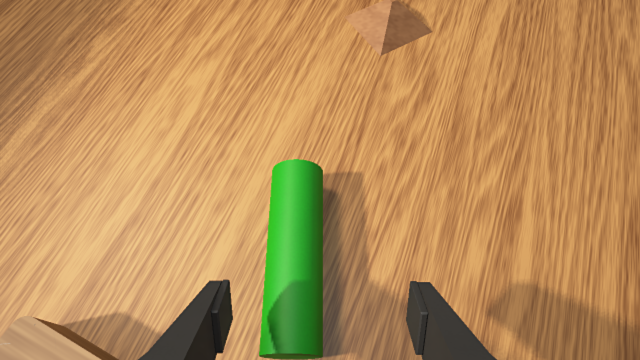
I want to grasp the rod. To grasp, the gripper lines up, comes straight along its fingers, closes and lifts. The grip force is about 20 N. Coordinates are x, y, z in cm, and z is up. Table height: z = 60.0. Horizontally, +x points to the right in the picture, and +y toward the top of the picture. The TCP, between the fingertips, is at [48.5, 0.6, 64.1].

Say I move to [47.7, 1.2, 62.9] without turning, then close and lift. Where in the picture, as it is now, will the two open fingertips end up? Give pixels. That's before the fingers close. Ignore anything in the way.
[217, 288] and [378, 289]

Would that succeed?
No.

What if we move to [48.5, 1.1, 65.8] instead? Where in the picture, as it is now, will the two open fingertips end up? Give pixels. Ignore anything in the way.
[223, 269] and [416, 271]
